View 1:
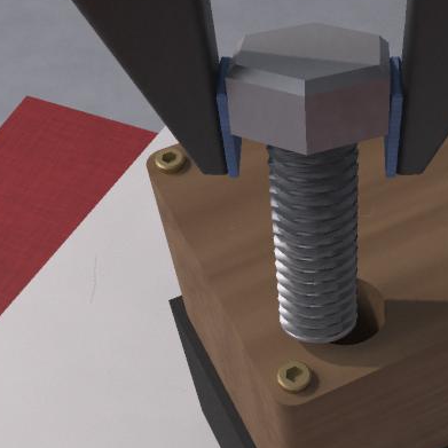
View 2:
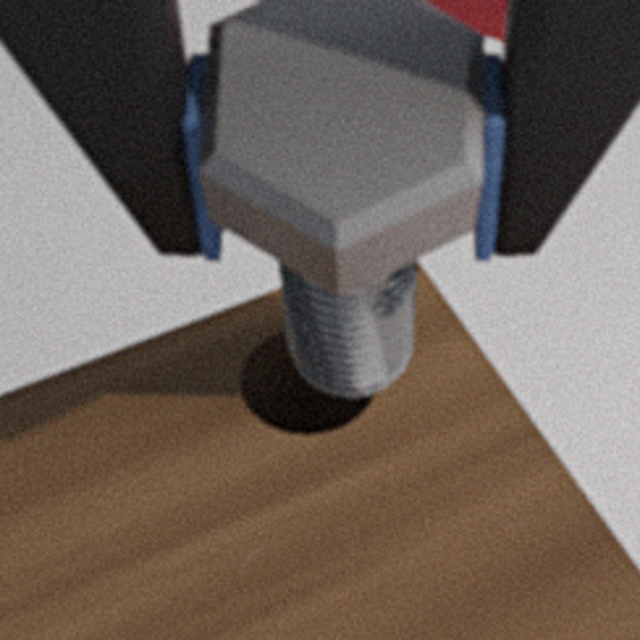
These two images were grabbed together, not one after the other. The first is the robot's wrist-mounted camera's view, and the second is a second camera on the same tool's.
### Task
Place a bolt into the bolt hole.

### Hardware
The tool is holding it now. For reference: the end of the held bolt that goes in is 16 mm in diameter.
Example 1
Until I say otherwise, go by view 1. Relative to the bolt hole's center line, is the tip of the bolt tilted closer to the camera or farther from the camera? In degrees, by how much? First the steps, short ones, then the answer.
Tip at (318, 320)
50 mm back along its center line: (310, 68)
If it were straight, that would be at (312, 124)
The difference has a component of 69.0 px farther from the camera
At about 4.51 px/mm, that's 69.0 / 4.51 = 15.3 mm
Its top leans asin(15.3 / 50) = 18° that way, so its tip points closer to the camera
=> closer, 18°

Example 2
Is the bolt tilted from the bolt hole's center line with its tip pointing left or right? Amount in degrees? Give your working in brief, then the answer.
Tip at (318, 320)
50 mm back along its center line: (310, 68)
If it were straight, that would be at (312, 124)
The difference has a component of 3.8 px left
At about 6.57 px/mm, that's 3.8 / 6.57 = 0.6 mm
Its top leans asin(0.6 / 50) = 1° that way, so its tip points right
=> right, 1°

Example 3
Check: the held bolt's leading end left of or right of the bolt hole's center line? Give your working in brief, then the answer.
Tip at (318, 320), bolt hole at (344, 309)
Gap along the axis ≈ 2.4 mm
Pushed straight in, it lands at (318, 327)
Its miss has a component of 25.9 px left
Scale that way ≈ 4.88 px/mm
Offset = 25.9 / 4.88 = 5.3 mm
=> left

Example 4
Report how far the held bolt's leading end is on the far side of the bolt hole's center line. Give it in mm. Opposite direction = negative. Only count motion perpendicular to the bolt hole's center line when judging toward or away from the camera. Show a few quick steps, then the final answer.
View 1: tip at (318, 320), bolt hole at (344, 309)
View 2: tip at (350, 340), bolt hole at (308, 380)
Let g be the gap along the axis, d the offset away from view 1's camera, and s the offset to the right in view 1
s ≈ -5.3 mm
In view 1 it looks -2.2 mm out along the axis: 0.58 g + 0.81 d + 0.02 s = -2.2
In view 2 it looks 4.5 mm out along the axis: 0.64 g - 0.76 d + 0.06 s = 4.5
Solving: g = 2.4 mm, d = -4.3 mm
=> -4.3
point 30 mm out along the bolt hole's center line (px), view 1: (346, 208)
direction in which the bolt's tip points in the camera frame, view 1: [0.01, 0.73, 0.68]
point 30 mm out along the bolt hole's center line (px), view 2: (294, 195)
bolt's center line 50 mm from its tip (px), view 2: (344, 110)
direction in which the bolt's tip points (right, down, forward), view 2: [-0.01, 0.20, 0.98]
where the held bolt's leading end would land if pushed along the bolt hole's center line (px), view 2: (350, 353)

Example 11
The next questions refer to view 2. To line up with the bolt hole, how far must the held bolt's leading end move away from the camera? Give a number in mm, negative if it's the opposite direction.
-4.0

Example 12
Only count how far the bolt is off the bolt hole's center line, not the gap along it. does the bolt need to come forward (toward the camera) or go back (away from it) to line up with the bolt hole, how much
forward, 4.0 mm
